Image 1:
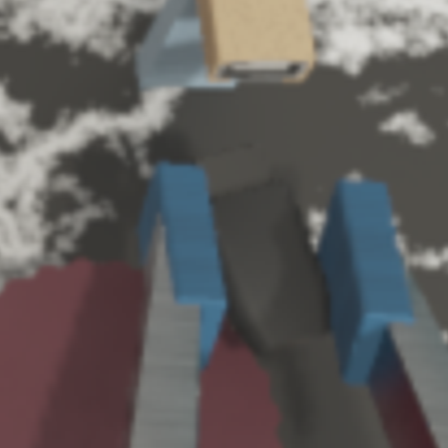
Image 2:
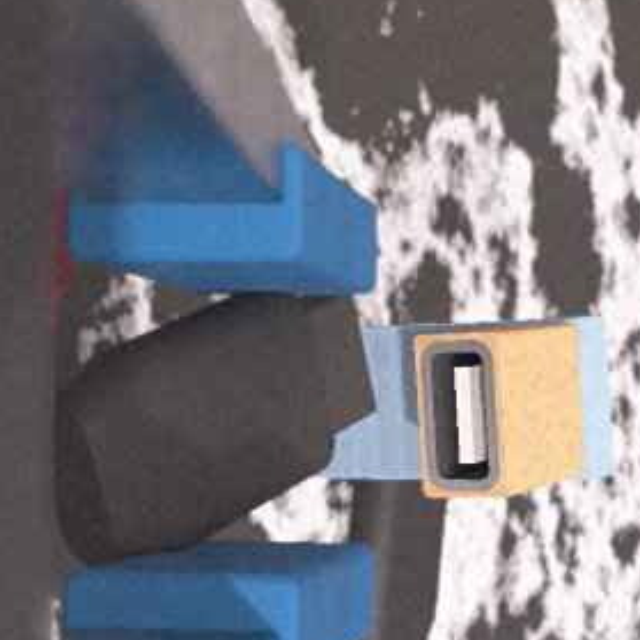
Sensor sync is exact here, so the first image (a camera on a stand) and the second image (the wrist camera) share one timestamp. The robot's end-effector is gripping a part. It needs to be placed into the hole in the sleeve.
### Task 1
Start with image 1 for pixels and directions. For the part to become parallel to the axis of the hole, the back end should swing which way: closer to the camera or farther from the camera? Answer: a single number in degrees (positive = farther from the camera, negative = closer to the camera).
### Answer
-9
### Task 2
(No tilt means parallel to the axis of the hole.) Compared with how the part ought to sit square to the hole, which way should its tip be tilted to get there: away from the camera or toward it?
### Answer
Away from the camera
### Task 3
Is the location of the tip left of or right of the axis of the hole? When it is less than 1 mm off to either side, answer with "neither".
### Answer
Left
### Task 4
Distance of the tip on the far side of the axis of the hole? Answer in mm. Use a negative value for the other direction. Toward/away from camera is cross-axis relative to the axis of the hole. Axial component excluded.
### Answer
2
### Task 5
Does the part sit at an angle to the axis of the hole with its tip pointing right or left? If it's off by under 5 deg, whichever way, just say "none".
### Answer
Left
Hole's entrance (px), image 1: [261, 70]
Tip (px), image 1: [222, 153]
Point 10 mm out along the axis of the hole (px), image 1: [269, 127]
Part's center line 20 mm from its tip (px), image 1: [266, 269]
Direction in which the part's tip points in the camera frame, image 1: [-0.27, -0.90, 0.33]
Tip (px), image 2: [344, 351]
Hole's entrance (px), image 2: [459, 416]
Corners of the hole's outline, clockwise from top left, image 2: [429, 353], [482, 351], [490, 480], [438, 479]
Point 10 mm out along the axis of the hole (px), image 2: [402, 427]
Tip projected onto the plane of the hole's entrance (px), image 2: [423, 342]
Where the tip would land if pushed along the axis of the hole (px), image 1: [212, 79]
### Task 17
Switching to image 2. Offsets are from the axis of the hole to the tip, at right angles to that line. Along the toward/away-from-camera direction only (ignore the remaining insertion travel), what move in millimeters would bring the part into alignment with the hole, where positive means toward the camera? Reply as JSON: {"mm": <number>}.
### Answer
{"mm": 3}
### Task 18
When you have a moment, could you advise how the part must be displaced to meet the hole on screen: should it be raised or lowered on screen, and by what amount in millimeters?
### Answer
Lowered, 8 mm
